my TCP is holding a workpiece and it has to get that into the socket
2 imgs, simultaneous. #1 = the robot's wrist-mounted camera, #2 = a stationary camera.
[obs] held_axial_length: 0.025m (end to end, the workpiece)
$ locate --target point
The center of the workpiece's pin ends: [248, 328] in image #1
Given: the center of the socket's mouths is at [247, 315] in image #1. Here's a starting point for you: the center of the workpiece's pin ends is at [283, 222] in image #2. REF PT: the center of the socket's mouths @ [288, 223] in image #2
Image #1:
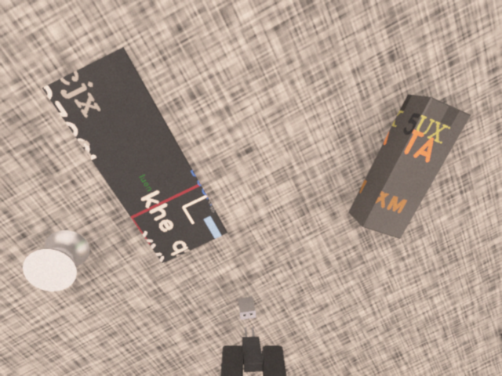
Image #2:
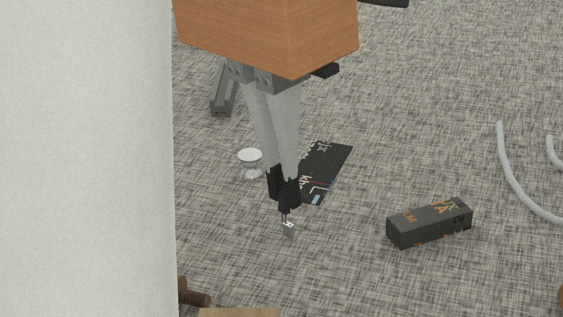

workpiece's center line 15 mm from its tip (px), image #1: [251, 350]
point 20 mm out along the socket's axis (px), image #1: [253, 347]
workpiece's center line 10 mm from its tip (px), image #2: [284, 210]
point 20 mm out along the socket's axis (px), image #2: [287, 201]
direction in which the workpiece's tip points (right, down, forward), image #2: [-0.02, 0.89, 0.46]
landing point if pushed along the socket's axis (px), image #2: [283, 226]
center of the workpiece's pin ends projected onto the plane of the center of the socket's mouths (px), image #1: [248, 322]

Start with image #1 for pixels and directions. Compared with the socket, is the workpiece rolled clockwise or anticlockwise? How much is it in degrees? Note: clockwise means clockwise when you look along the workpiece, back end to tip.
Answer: Hard to tell from this view: somewhere between 32.0° clockwise and 1.0° anticlockwise. I'd look again from closer, or from another side.

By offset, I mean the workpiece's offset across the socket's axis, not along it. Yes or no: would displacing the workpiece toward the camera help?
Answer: Yes

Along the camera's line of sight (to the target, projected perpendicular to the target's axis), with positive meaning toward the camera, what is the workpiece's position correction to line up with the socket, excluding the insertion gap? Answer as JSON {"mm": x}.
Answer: {"mm": 4.5}

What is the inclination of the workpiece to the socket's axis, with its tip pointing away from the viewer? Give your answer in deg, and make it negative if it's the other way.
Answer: +6.3

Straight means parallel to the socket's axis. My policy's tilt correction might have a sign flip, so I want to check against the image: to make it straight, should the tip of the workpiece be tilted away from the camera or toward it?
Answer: The tip should be tilted toward the camera.

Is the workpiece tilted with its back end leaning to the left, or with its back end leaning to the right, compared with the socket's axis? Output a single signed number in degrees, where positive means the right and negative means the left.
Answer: -1.4

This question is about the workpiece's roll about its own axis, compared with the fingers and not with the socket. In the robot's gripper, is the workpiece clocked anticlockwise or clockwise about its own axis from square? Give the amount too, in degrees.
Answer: Can't tell exactly from this view: somewhere between 4.0° clockwise and 29.0° anticlockwise. I'd look again from closer, or from another side.

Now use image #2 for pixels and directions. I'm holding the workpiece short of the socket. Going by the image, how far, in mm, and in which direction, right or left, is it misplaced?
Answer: 3.3 mm, left
